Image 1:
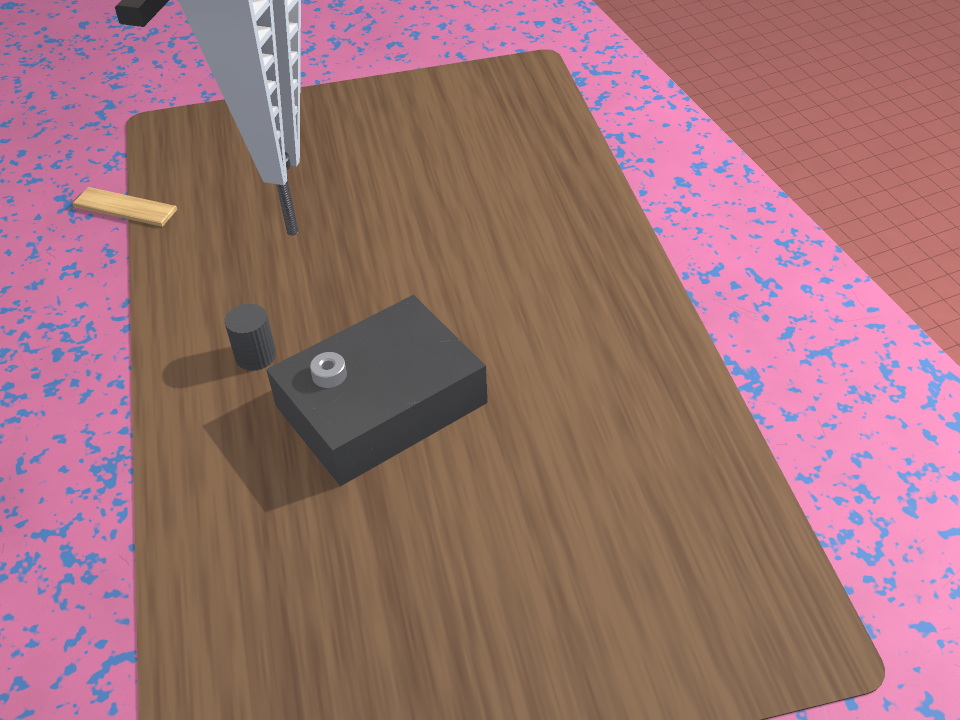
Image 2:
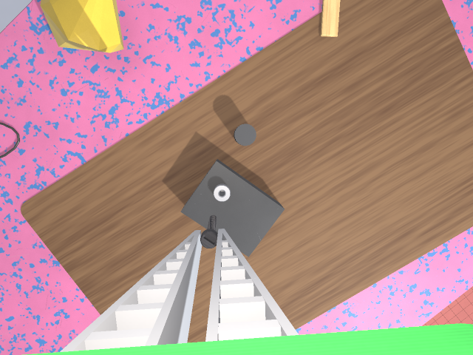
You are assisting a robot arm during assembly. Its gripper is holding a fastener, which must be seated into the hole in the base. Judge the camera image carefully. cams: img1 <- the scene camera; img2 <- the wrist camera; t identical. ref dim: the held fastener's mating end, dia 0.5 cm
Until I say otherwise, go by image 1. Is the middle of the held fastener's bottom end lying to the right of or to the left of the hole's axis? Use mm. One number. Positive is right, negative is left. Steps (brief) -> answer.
Tip at (292, 232), hole at (327, 363)
Gap along the axis ≈ 84.3 mm
Pushed straight in, it lands at (321, 370)
Its miss has a component of 7.0 px left
Scale that way ≈ 2.14 px/mm
Offset = 7.0 / 2.14 = 3.3 mm
So: -3.3
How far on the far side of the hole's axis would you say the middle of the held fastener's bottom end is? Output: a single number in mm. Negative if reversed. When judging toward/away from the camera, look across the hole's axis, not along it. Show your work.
Tip at (292, 232), hole at (327, 363)
Gap along the axis ≈ 84.3 mm
Pushed straight in, it lands at (321, 370)
Its miss has a component of 5.0 px to the near side
Scale that way ≈ 1.52 px/mm
Offset = 5.0 / 1.52 = 3.3 mm
So: -3.3
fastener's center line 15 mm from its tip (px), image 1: (286, 203)
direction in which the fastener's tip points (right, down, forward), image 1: [0.04, 0.68, 0.73]
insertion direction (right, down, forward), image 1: [0.03, 0.68, 0.73]
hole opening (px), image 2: (221, 193)
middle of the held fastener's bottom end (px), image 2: (213, 218)
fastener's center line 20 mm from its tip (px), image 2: (211, 228)
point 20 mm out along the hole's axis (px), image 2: (221, 198)
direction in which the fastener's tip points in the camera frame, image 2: [-0.03, -0.15, 0.99]
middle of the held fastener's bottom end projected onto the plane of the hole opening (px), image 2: (217, 192)
